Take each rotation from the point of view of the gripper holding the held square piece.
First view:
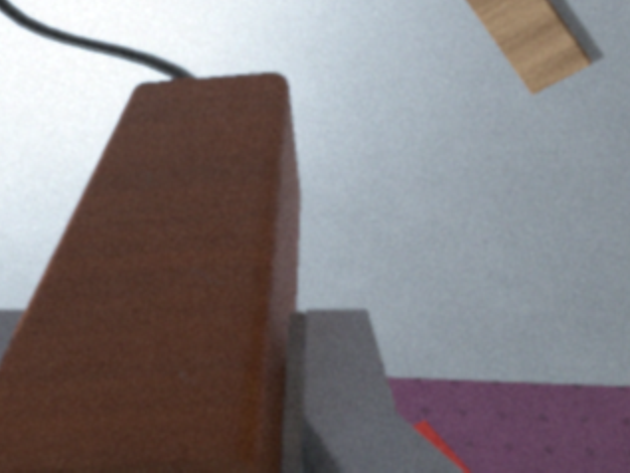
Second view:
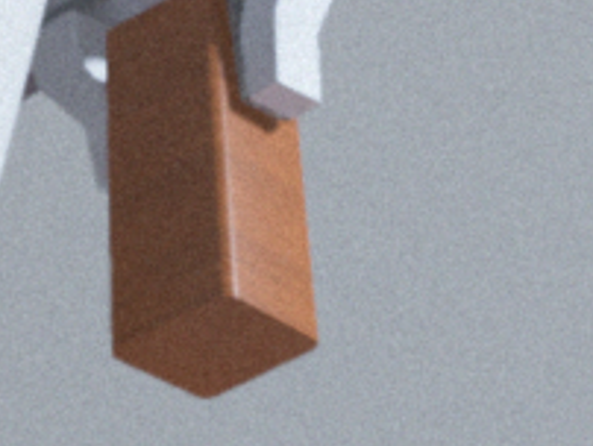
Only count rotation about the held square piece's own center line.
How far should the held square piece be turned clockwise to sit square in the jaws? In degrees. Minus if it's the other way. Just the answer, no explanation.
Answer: +5
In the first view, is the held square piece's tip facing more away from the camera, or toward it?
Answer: Away
